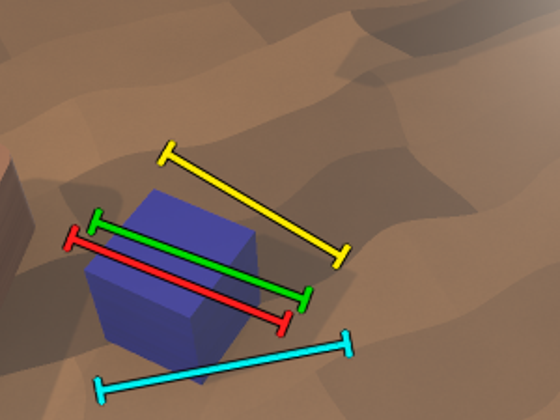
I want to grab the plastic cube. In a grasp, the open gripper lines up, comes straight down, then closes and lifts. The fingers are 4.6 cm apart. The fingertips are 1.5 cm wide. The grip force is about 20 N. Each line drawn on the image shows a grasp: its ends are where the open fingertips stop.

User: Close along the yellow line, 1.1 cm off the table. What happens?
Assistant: The fingers miss it, and close on air.
